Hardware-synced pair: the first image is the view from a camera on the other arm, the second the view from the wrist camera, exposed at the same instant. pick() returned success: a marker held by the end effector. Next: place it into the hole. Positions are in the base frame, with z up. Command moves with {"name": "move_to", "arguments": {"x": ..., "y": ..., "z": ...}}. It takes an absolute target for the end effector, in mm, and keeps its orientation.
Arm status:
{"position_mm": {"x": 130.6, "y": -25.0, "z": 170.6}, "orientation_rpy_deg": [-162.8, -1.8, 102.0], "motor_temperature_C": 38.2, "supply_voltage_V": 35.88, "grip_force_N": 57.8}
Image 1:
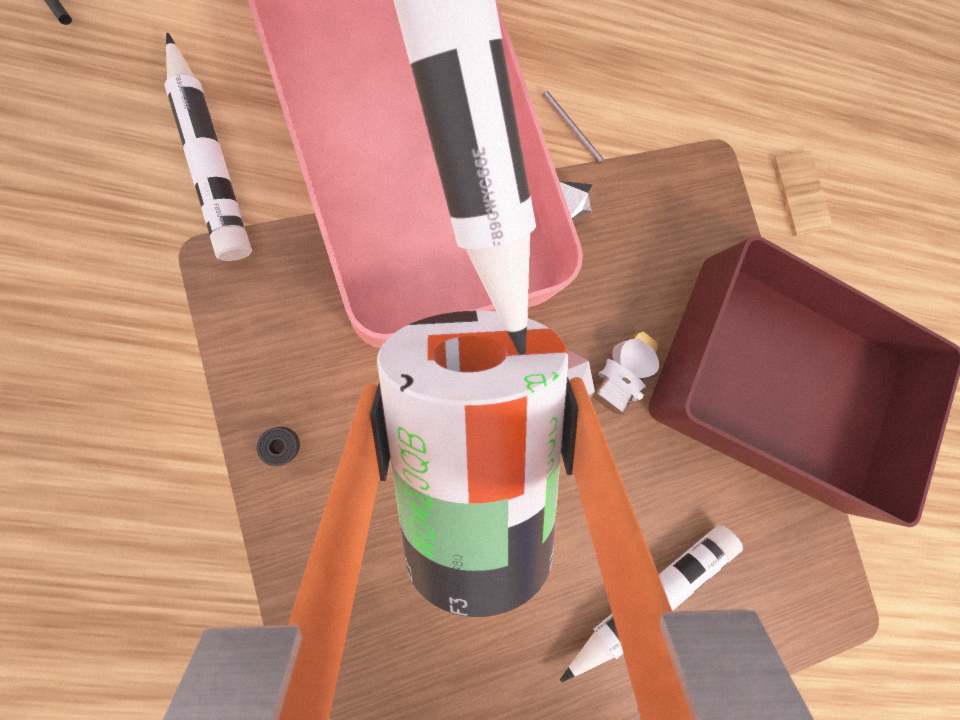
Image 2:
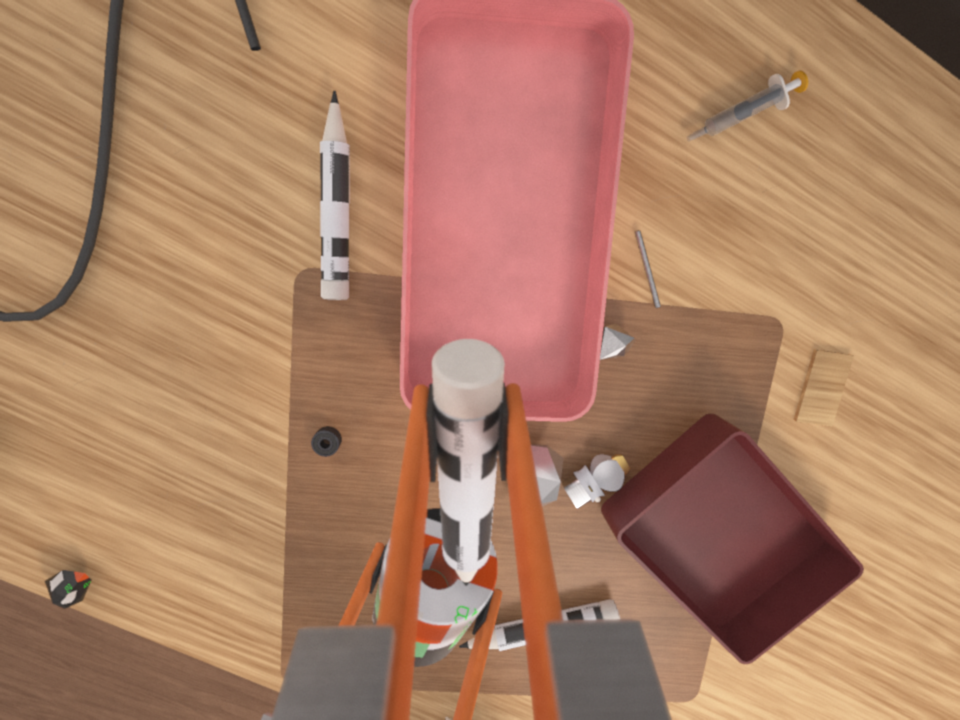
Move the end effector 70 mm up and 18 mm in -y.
{"name": "move_to", "arguments": {"x": 130.6, "y": -43.0, "z": 240.6}}
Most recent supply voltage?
35.88 V
